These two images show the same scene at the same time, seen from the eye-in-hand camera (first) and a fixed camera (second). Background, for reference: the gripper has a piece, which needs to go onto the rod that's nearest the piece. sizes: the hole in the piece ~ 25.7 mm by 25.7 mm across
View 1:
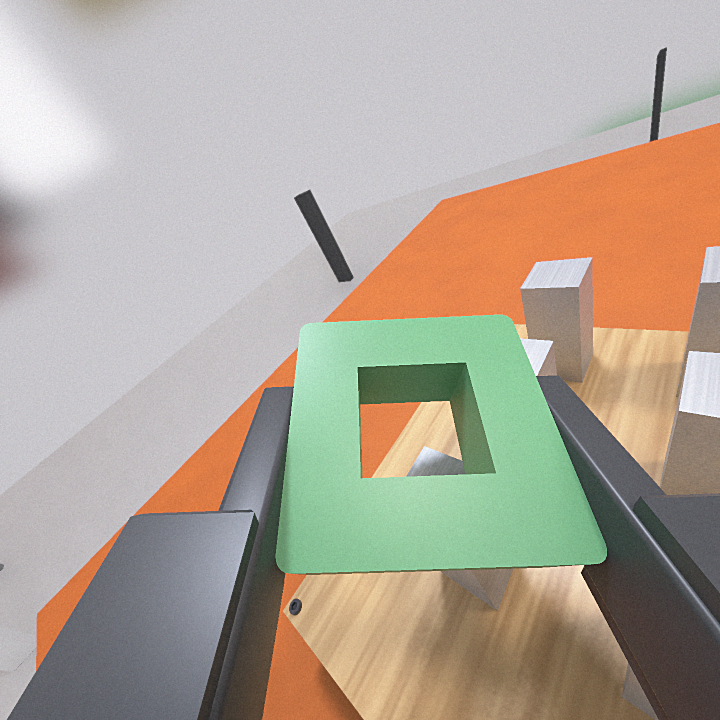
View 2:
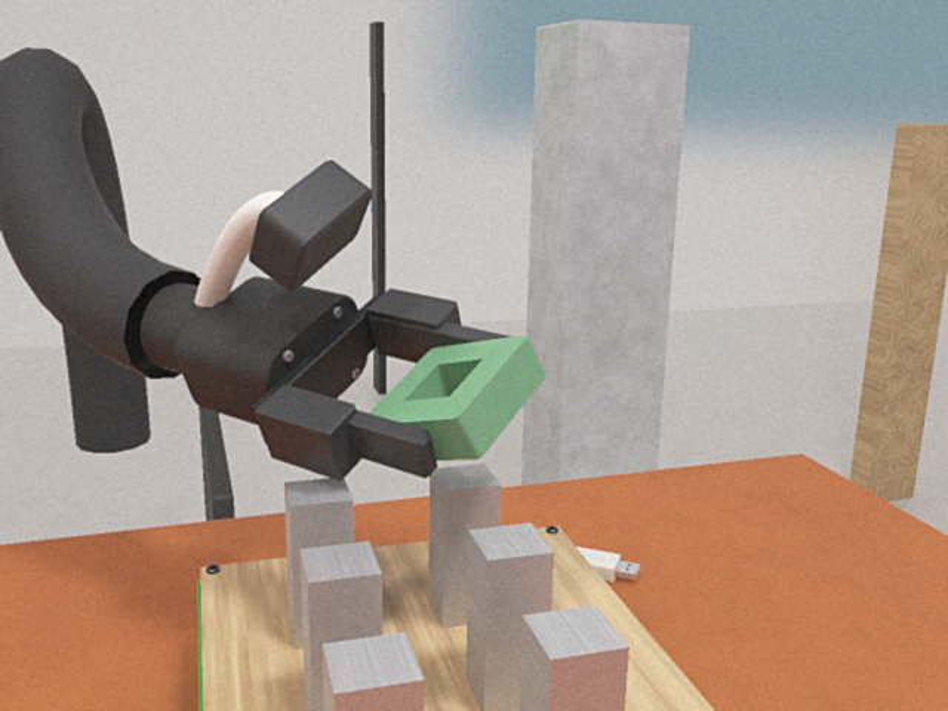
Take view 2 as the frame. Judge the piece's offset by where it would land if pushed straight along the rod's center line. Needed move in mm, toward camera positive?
0.8 mm
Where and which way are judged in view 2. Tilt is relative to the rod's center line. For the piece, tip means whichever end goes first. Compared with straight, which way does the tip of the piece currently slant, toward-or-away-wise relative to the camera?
Away from the camera
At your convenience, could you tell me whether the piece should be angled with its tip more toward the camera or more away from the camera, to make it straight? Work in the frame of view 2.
Toward
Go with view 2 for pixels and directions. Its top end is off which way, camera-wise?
Toward the camera.
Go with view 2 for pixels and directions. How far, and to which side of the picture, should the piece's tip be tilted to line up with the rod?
27° to the left
